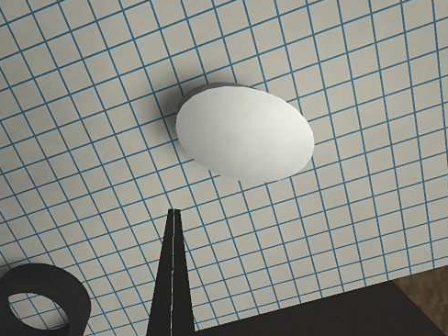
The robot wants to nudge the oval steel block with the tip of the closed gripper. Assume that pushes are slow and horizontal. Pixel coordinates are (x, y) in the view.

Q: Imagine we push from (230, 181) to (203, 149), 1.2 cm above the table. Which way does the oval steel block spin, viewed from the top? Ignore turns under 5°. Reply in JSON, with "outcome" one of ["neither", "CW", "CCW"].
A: {"outcome": "CW"}
